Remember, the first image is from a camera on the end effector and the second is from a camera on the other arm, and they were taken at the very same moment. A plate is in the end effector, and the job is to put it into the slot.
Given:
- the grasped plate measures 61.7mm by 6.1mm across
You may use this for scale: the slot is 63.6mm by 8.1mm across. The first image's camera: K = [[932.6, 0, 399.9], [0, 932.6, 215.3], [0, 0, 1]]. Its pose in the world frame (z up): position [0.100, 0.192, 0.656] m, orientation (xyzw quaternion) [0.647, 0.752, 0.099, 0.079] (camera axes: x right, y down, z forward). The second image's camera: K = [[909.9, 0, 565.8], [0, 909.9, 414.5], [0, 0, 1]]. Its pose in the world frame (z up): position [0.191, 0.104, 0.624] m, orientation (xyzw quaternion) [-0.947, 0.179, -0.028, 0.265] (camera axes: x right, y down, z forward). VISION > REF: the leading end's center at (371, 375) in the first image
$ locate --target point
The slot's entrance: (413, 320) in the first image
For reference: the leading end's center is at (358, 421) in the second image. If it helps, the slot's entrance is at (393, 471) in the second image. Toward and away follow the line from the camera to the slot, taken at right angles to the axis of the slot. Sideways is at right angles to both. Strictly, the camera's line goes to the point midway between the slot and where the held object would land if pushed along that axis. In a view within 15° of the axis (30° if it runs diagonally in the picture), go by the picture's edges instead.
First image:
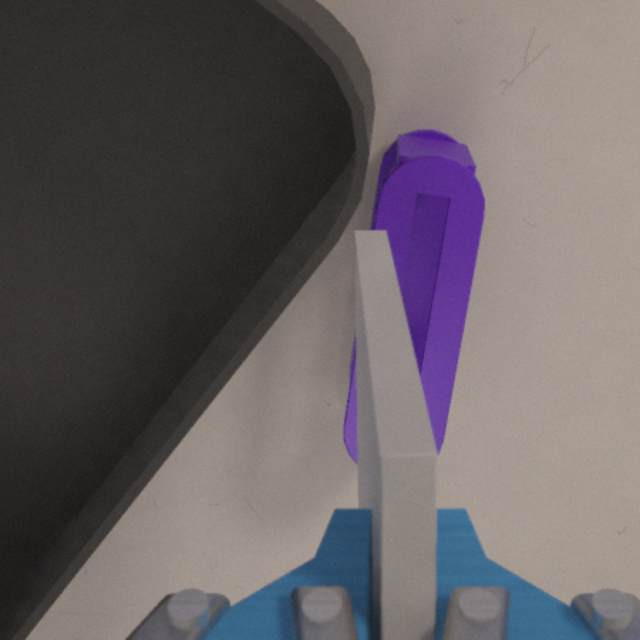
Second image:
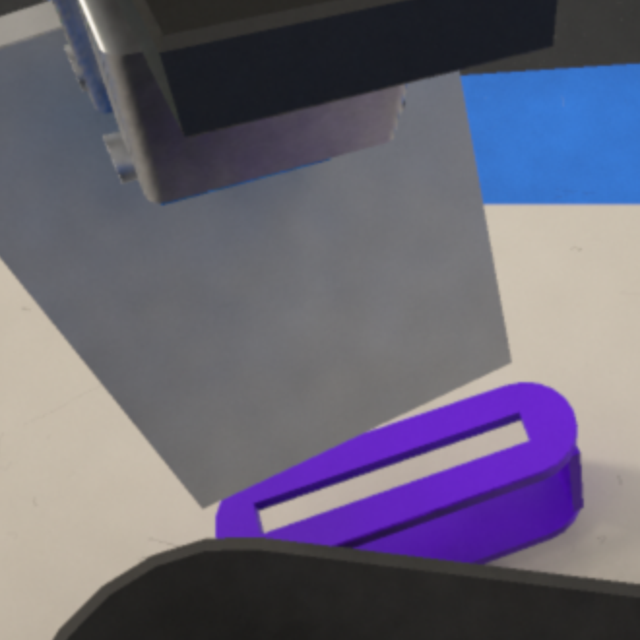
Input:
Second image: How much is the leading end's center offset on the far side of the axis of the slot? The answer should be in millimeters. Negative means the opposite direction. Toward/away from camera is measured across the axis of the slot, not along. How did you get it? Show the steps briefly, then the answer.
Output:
The second image: leading end at (358, 421), slot at (393, 471)
The first image: leading end at (371, 375), slot at (413, 320)
Let g be the gap along the axis, d the offset away from the second image's camera, and s the offset to the right in the second image
s ≈ -2.4 mm
In the second image it looks 11.1 mm out along the axis: 0.5 g + 0.86 d + 0.01 s = 11.1
In the first image it looks -9.2 mm across the axis (right is positive): 0.99 d - 0.11 s = -9.2
Solving: g = 38.7 mm, d = -9.6 mm
Answer: -9.6
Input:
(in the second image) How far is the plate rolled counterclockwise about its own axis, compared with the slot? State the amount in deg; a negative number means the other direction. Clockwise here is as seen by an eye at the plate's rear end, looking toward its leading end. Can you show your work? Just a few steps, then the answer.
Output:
Across its leading end, its midline runs from (198, 496) to (505, 352)
Matched to the slot, that would run from (192, 476) to (514, 369)
So it's rolled about 9° counterclockwise
Answer: 9
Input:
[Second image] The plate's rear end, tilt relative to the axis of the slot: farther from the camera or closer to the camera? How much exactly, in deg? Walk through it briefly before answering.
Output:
Leading end at (358, 421)
50 mm back along its center line: (269, 222)
If it were straight, that would be at (272, 239)
The difference has a component of 18.4 px farther from the camera
At about 5.18 px/mm, that's 18.4 / 5.18 = 3.6 mm
Its rear end leans asin(3.6 / 50) = 4° that way, so its leading end points closer to the camera
Answer: 4° farther
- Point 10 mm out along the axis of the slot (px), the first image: (414, 335)
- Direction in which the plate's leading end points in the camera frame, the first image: [-0.08, -0.27, 0.96]
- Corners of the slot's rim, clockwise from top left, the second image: (253, 503), (519, 412), (530, 439), (259, 534)
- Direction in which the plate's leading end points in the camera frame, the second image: [0.06, 0.57, 0.82]
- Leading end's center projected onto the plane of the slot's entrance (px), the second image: (399, 509)
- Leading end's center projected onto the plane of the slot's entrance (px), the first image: (374, 309)
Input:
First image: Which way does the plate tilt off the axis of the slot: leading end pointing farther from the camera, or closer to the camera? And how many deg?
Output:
1° closer
